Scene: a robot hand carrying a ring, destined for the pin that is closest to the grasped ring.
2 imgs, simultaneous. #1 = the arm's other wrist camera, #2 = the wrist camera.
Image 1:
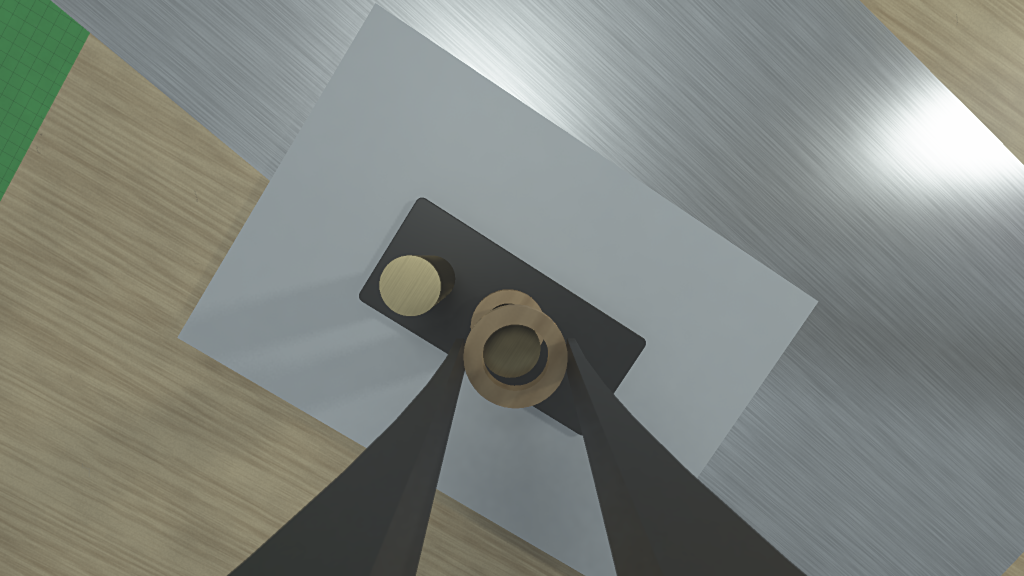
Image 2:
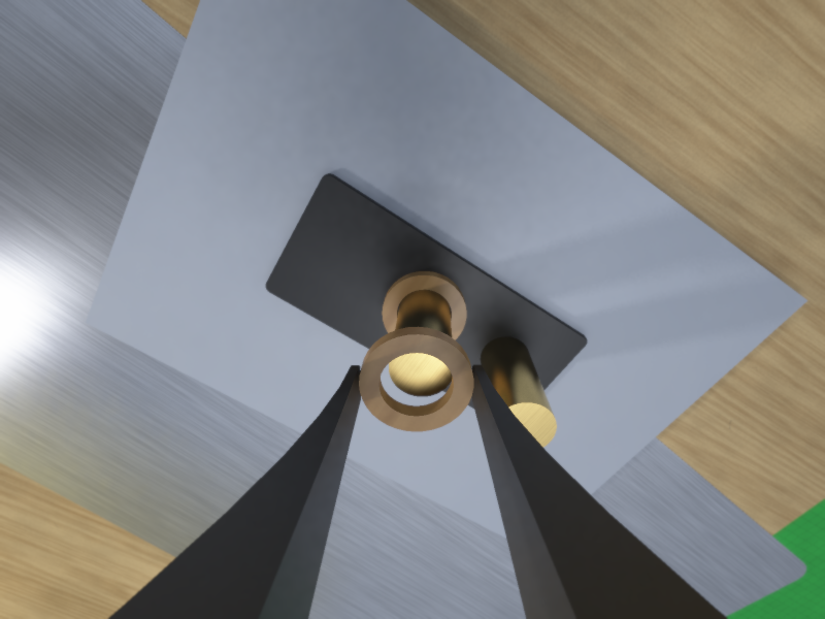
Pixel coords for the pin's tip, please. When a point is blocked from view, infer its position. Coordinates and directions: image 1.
(510, 348)
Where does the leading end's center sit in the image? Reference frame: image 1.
(515, 353)
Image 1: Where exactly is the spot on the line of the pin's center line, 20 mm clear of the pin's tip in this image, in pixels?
(512, 366)
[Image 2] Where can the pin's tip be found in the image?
(421, 369)
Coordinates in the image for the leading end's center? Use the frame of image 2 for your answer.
(416, 376)
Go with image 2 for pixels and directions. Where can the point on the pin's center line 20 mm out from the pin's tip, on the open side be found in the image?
(419, 412)
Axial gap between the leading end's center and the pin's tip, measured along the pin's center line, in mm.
4.5 mm
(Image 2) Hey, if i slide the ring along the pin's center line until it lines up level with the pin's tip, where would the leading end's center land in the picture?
(416, 367)
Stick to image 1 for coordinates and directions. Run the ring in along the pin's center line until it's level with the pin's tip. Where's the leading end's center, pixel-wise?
(514, 350)
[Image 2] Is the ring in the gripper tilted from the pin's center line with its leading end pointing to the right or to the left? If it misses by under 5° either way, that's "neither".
neither
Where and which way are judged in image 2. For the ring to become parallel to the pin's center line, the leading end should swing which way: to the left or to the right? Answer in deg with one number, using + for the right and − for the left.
2
